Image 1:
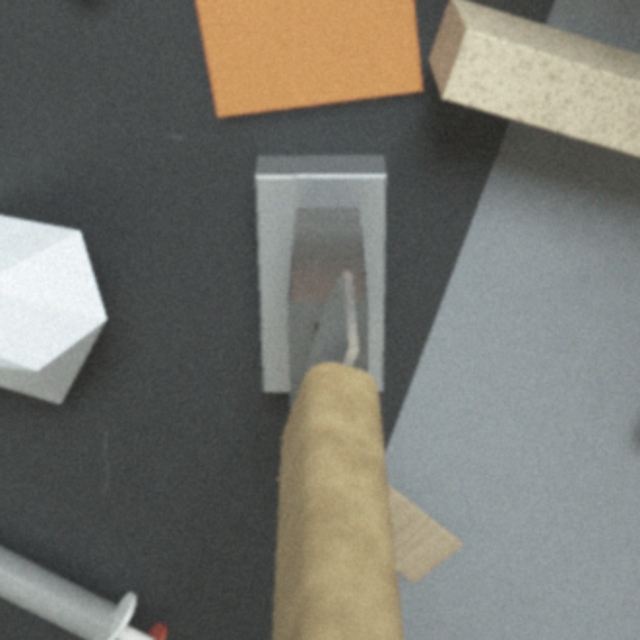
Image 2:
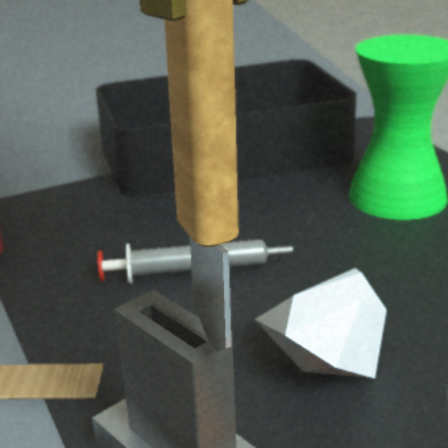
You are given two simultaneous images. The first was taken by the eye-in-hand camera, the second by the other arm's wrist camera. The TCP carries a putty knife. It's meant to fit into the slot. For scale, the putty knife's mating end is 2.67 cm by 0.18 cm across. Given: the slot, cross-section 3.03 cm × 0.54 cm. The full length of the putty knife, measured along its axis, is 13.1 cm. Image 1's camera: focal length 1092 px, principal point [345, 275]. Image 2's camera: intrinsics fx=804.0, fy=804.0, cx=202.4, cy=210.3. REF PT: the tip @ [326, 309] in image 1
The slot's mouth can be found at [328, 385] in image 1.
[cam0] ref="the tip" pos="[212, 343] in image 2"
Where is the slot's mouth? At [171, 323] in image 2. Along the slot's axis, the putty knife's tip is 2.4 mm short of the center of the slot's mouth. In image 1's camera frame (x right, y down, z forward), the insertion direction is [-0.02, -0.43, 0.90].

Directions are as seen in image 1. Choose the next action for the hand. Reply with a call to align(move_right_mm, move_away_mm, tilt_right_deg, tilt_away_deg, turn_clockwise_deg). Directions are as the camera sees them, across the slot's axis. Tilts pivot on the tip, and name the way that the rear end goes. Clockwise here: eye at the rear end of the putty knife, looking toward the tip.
align(0.4, 20.5, -1, 1, -19)
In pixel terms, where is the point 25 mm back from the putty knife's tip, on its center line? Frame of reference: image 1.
[328, 366]
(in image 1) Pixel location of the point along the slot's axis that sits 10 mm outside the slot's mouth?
[328, 409]
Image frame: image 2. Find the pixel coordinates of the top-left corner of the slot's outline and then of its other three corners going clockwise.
[138, 309], [150, 302], [207, 339], [195, 346]
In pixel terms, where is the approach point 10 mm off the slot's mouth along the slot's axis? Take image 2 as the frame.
[169, 299]
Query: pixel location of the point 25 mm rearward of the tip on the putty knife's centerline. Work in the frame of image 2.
[209, 278]
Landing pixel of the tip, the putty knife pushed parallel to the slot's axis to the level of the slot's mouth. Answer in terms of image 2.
[212, 349]
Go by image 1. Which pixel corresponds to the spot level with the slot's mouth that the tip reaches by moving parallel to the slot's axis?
[326, 304]
